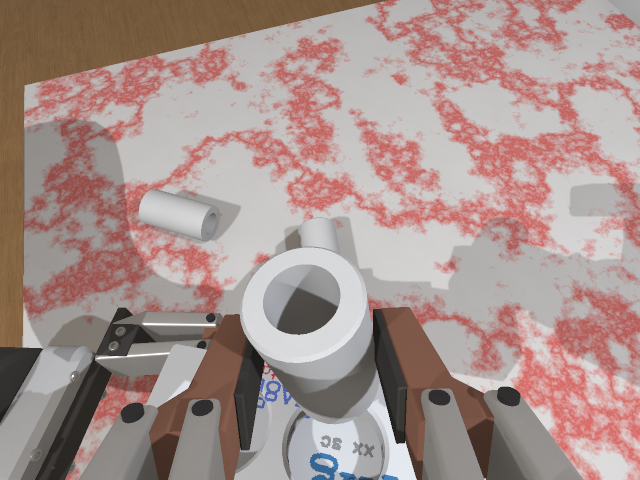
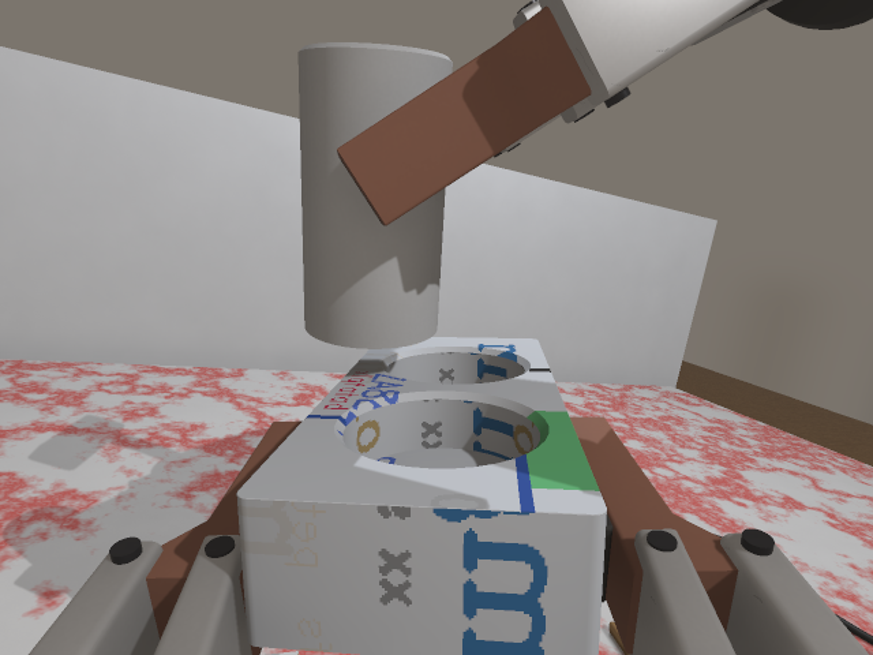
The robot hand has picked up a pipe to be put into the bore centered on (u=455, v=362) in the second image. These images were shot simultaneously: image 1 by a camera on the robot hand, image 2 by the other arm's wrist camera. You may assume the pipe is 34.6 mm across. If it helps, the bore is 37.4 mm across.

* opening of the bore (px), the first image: (335, 445)
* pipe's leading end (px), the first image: (334, 376)
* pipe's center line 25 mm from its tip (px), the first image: (324, 353)
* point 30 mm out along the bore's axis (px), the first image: (336, 423)
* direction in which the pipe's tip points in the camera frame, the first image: [0.17, 0.59, 0.79]
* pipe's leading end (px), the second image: (371, 325)
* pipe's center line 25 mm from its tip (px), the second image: (373, 230)
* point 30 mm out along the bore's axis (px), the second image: (455, 251)
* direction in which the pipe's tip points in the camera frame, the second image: [-0.05, 0.94, 0.33]
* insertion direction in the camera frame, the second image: [0.00, 0.98, 0.19]
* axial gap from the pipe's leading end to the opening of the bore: 11 mm
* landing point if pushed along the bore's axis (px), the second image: (372, 365)
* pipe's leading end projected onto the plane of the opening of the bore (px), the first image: (334, 386)
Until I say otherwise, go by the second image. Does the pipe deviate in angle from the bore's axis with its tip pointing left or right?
left
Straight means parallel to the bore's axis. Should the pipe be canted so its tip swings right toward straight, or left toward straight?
Right
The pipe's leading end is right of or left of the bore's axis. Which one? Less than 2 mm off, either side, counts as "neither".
left
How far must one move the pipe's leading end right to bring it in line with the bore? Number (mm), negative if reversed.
22
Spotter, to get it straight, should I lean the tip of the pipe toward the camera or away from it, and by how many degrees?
Toward the camera, 8°
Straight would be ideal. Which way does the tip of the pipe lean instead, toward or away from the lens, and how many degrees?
Away from the lens, 8°
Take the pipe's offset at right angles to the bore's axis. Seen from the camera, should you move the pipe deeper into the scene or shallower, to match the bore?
Deeper
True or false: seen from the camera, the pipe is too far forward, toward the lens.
True
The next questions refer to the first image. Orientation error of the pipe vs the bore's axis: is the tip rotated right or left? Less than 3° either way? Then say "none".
right
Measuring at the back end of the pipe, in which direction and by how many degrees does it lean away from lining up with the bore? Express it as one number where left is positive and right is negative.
+8°
